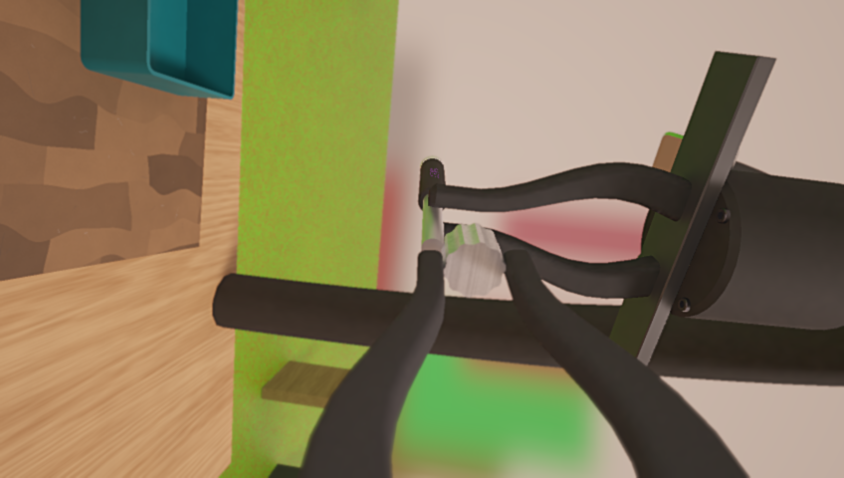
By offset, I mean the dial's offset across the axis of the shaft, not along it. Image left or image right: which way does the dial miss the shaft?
Image right

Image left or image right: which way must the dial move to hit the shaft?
Image left
